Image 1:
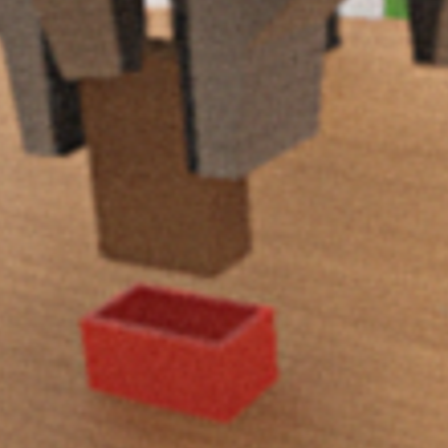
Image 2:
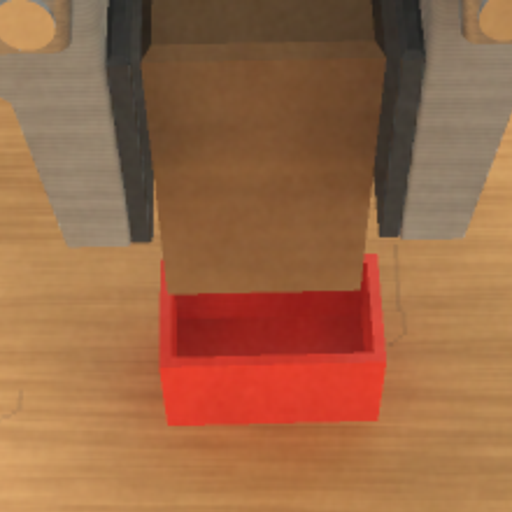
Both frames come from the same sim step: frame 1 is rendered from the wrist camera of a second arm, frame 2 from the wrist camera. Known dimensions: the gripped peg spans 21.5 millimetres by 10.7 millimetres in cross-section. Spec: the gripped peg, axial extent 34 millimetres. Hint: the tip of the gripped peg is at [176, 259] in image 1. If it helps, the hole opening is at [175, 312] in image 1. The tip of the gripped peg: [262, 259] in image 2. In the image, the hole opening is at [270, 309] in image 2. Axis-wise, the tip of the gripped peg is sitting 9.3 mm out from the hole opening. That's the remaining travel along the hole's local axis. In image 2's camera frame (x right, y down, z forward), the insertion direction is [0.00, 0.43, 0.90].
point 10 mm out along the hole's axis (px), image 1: [170, 255]
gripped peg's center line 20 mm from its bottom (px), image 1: [164, 137]
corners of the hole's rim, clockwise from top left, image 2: [171, 267], [367, 262], [374, 352], [170, 357]
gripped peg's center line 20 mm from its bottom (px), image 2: [262, 128]
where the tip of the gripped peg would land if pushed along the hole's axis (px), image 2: [263, 309]
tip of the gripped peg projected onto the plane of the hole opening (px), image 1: [181, 313]
